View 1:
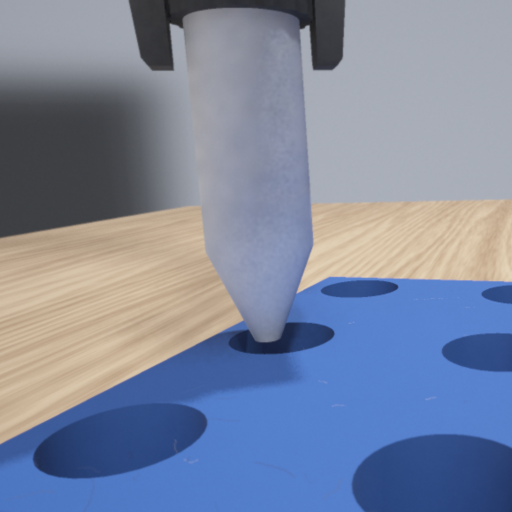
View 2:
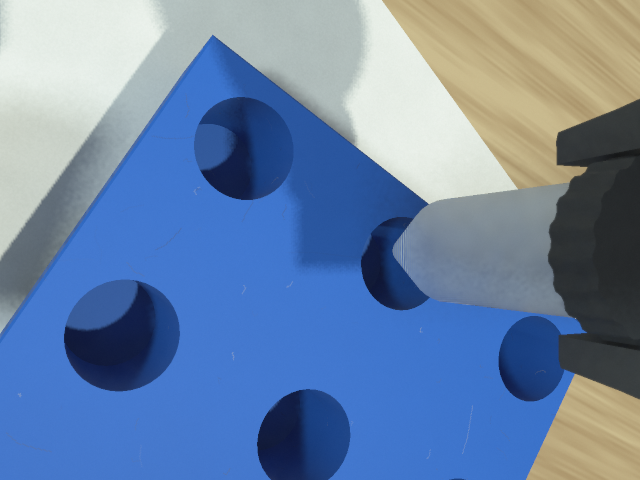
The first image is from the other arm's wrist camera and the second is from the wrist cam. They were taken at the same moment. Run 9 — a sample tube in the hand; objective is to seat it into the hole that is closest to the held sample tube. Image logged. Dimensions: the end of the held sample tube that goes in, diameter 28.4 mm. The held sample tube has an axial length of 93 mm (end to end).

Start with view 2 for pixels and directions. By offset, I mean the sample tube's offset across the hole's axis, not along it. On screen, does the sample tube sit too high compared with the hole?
Yes

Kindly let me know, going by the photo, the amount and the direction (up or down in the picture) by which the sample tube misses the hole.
Up, 3.9 mm
